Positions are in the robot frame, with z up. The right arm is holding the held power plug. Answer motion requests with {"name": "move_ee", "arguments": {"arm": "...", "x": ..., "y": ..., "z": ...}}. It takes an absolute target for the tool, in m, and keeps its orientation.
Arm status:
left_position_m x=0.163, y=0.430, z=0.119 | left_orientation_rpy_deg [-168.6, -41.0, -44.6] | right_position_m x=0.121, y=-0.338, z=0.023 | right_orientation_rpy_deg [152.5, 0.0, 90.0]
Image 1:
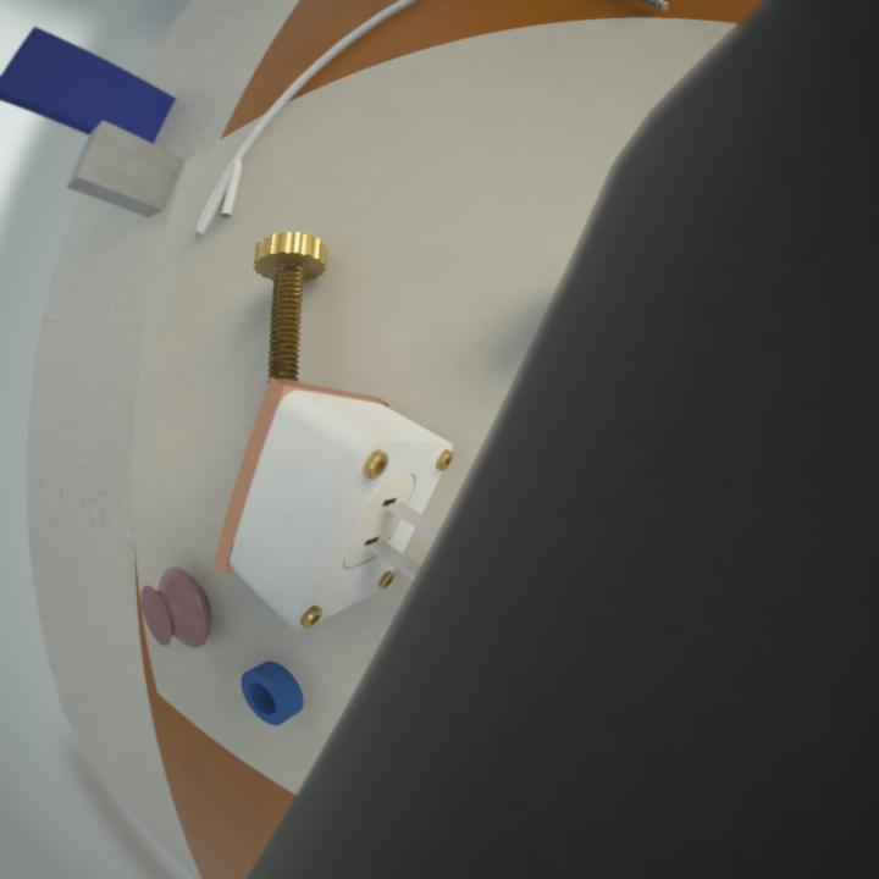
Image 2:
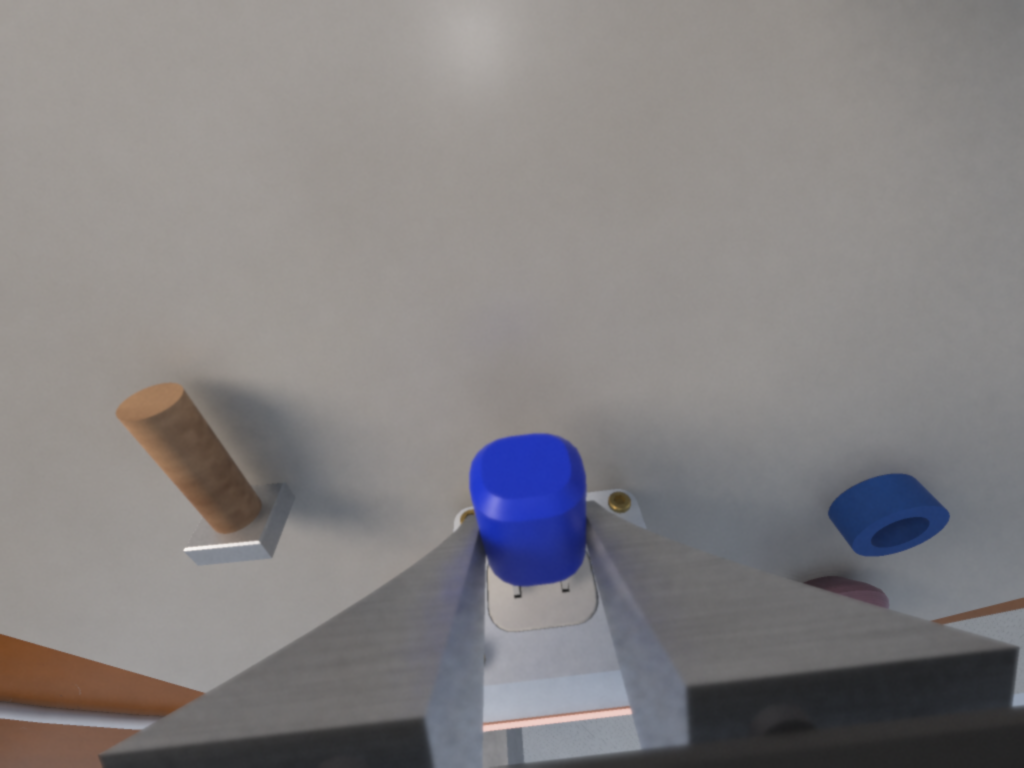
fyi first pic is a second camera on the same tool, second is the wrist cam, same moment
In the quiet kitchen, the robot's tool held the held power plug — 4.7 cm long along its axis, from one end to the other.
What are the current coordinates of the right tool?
x=0.121, y=-0.338, z=0.023
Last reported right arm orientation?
[152.5, 0.0, 90.0]
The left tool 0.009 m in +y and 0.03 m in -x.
{"name": "move_ee", "arguments": {"arm": "left", "x": 0.133, "y": 0.439, "z": 0.119}}
